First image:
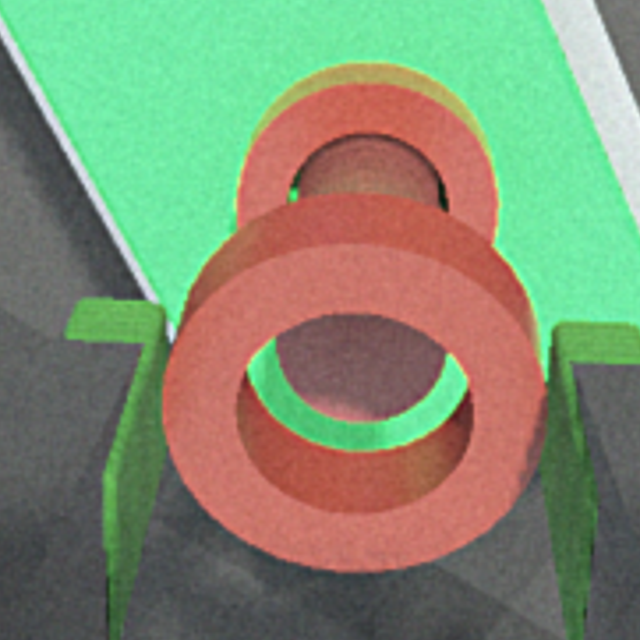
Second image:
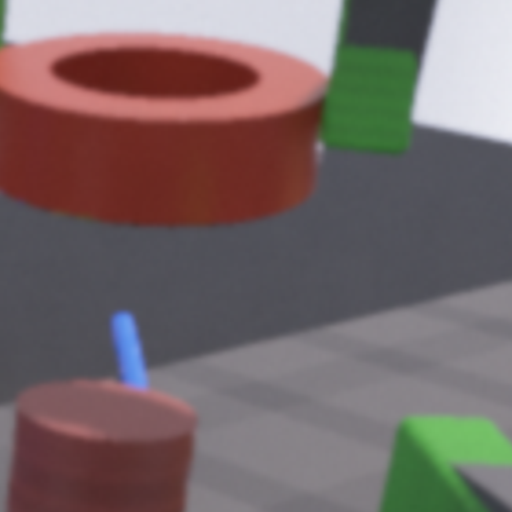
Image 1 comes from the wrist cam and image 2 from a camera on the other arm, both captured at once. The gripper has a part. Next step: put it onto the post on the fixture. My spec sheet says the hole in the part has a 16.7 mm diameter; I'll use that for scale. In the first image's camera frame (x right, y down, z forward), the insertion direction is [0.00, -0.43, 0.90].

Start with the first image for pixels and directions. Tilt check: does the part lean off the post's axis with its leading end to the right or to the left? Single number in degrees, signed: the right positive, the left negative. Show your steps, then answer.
Leading end at (359, 356)
10 mm back along its center line: (353, 429)
If it were straight, that would be at (356, 415)
The difference has a component of 2.2 px to the left
At about 14.47 px/mm, that's 2.2 / 14.47 = 0.2 mm
Its tail end leans asin(0.2 / 10) = 1° that way, so its leading end points to the right
So: 1

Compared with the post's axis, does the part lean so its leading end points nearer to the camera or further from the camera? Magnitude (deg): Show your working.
If it were straight, the part would be seen about 24° from end-on
It's seen about 30° from end-on
Its tail end leans 30 - 24 = 6° further from the camera, so its leading end points nearer to the camera
So: 6° nearer

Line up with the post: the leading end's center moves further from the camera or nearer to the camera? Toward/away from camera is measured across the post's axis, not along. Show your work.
The first image: leading end at (359, 356), post at (362, 345)
The second image: leading end at (144, 173), post at (107, 409)
Let g be the gap along the axis, d the offset away from the first image's camera, and s the offset to the right in the first image
s ≈ -0.2 mm
In the first image it looks 0.8 mm out along the axis: 0.4 g + 0.92 d = 0.8
In the second image it looks 19.5 mm out along the axis: 0.95 g - 0.31 d - 0.04 s = 19.5
Solving: g = 18.2 mm, d = -7.1 mm
So: further
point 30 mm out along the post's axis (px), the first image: (356, 518)
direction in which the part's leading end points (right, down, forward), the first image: [0.02, -0.52, 0.85]
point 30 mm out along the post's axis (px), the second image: (152, 38)
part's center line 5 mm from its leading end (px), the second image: (150, 114)
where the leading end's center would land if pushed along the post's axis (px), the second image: (118, 384)
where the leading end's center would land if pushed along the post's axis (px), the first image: (362, 267)

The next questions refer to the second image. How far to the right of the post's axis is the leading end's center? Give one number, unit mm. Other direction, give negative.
0.6

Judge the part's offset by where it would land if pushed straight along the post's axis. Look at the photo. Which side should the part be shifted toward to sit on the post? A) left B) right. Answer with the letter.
A
